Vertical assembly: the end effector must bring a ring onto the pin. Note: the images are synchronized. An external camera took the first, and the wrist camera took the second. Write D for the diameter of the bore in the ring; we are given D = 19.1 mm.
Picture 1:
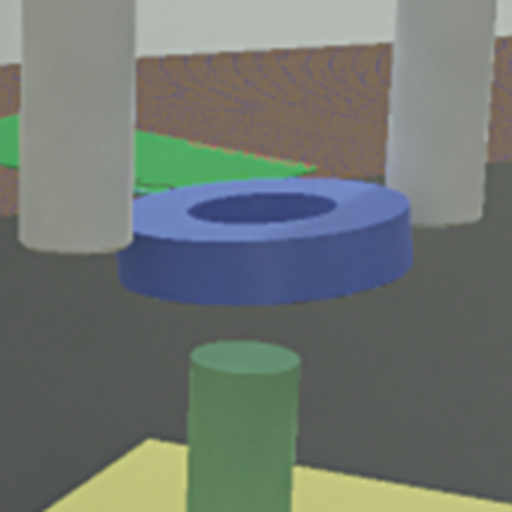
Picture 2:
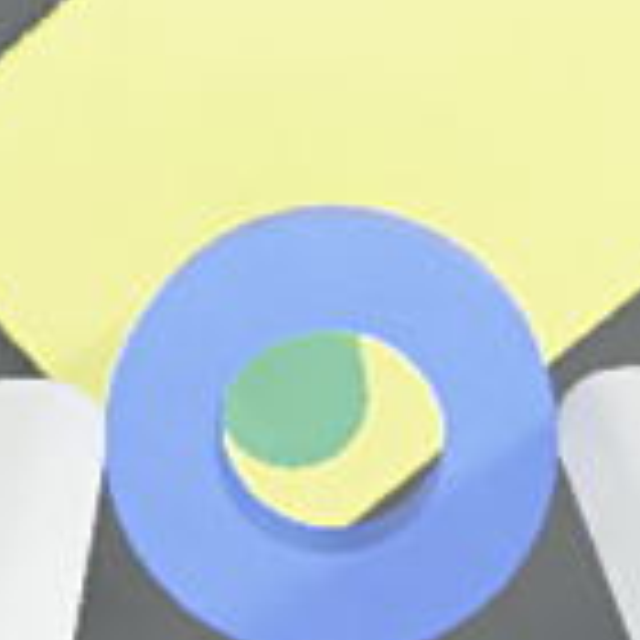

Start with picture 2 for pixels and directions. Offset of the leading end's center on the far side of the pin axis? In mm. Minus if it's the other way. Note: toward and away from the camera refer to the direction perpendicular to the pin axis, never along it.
-1.4
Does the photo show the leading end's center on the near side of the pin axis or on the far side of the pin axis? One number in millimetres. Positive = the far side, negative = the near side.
-1.4
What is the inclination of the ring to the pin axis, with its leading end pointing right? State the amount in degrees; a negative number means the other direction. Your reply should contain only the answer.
4
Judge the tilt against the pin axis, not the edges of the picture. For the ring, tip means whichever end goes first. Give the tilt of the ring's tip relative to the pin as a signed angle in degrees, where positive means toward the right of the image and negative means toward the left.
+4°
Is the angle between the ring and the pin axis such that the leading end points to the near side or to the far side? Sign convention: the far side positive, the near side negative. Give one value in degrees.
5
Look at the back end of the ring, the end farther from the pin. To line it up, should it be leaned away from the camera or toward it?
Away
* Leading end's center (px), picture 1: (266, 270)
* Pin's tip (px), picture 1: (245, 357)
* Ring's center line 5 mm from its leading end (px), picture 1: (264, 231)
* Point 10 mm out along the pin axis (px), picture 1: (249, 282)
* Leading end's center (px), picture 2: (333, 419)
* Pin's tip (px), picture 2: (292, 397)
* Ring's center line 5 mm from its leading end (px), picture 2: (330, 433)
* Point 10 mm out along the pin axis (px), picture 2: (294, 434)
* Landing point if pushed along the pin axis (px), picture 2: (329, 379)
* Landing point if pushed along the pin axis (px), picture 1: (262, 351)
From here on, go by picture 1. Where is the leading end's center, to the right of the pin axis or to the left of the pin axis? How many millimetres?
2.1 mm right
